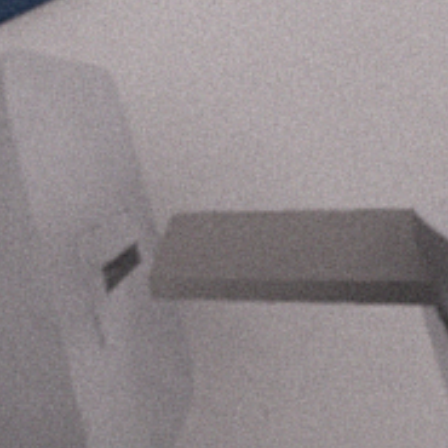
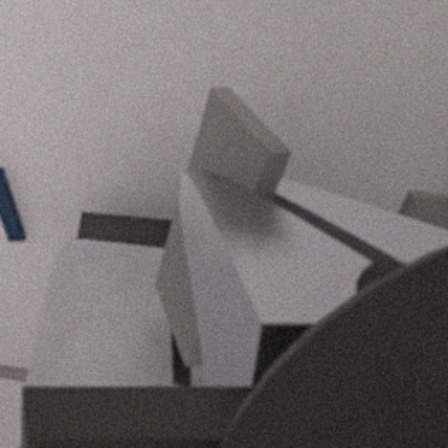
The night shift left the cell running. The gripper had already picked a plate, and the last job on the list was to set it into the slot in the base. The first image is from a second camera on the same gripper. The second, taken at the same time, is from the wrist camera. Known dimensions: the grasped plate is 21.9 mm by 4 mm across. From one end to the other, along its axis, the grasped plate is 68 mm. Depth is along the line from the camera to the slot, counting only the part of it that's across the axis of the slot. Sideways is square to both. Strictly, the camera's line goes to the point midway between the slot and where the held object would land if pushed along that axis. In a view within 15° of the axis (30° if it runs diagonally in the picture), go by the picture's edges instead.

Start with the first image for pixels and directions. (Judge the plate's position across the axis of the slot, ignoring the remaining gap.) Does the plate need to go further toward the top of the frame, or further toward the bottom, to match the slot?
Further toward the bottom
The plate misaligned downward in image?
No
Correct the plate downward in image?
Yes
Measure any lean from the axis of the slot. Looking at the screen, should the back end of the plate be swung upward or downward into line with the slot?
upward
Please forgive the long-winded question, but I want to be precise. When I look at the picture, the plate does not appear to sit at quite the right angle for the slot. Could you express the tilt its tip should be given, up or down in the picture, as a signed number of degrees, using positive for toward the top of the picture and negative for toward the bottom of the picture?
-12°
